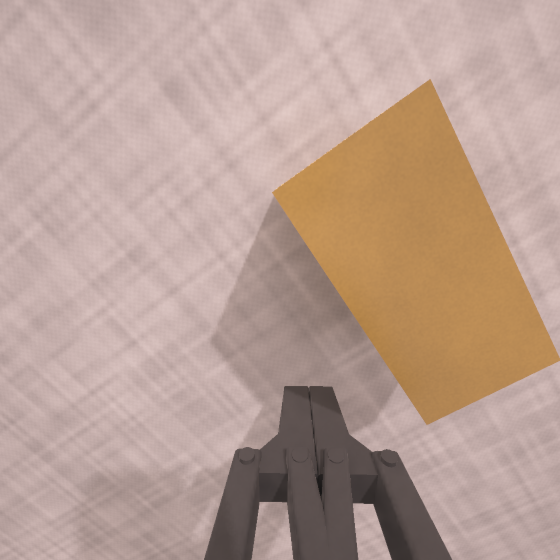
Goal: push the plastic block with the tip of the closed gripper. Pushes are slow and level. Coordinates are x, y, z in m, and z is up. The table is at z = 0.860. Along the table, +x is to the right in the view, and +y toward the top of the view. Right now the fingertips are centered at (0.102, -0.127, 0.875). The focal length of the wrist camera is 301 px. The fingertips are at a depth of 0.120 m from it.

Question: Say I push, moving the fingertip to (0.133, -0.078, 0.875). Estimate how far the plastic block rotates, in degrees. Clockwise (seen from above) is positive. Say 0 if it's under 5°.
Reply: -40

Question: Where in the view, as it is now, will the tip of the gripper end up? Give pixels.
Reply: (402, 282)

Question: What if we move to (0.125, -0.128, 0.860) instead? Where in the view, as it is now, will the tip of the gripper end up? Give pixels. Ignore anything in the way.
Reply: (357, 376)
